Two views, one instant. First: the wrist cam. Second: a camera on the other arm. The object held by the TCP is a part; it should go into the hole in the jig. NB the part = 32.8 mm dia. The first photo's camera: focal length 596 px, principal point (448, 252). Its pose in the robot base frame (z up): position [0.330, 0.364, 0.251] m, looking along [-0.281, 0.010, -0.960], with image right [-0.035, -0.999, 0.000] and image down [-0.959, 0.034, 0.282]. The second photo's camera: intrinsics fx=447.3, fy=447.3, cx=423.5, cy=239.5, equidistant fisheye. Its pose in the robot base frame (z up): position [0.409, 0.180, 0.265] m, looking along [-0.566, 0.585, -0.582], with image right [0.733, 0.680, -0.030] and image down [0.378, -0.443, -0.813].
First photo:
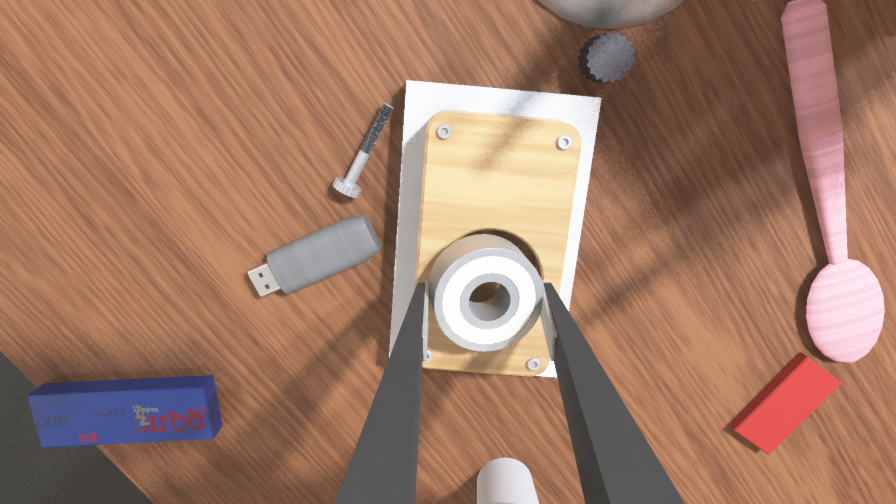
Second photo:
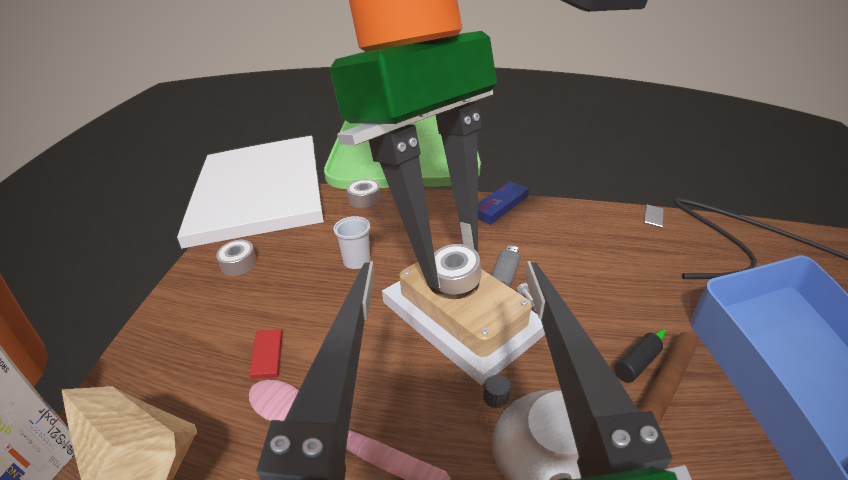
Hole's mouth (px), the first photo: (488, 281)
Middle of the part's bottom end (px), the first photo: (480, 284)
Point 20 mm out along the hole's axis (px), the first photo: (493, 304)
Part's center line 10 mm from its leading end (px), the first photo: (486, 296)
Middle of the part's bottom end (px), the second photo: (456, 275)
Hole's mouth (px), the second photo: (453, 281)
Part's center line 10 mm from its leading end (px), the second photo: (454, 265)
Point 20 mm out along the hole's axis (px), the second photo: (454, 257)
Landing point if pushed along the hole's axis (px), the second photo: (456, 279)
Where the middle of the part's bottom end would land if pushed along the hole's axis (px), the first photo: (479, 281)

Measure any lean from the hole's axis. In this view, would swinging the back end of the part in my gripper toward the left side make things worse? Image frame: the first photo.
No

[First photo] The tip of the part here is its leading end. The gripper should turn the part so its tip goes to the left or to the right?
So the tip goes to the right.

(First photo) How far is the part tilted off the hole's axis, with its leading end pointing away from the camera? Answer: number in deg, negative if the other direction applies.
-3.7

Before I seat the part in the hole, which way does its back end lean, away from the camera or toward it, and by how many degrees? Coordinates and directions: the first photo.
Away from the camera, by 3.7 degrees.

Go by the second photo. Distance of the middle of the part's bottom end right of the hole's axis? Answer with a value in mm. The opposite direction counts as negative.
1.8

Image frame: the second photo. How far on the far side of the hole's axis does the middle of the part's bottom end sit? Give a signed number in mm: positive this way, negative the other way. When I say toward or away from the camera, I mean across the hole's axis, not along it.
2.3

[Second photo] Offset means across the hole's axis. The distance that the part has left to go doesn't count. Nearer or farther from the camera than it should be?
farther
